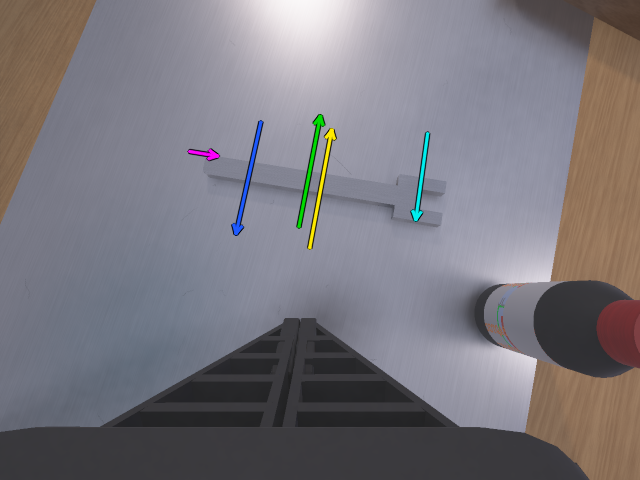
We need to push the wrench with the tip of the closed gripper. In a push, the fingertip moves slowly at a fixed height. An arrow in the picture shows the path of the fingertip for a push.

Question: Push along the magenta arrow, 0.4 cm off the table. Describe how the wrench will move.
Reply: It slides along with almost no turn.
